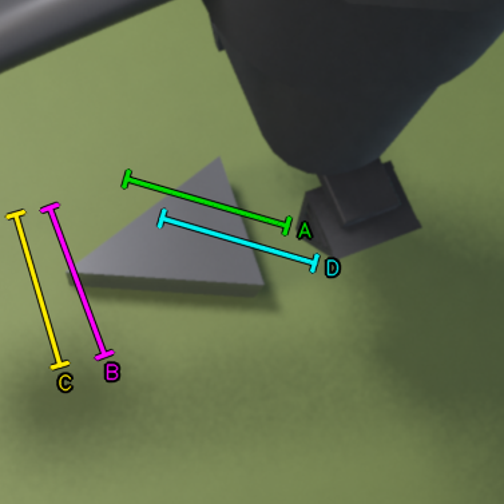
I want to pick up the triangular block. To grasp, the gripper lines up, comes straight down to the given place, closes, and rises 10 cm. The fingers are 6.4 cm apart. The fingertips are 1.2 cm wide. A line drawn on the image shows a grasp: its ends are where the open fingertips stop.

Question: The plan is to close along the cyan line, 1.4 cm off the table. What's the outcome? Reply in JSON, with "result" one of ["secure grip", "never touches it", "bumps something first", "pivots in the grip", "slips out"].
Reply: {"result": "bumps something first"}
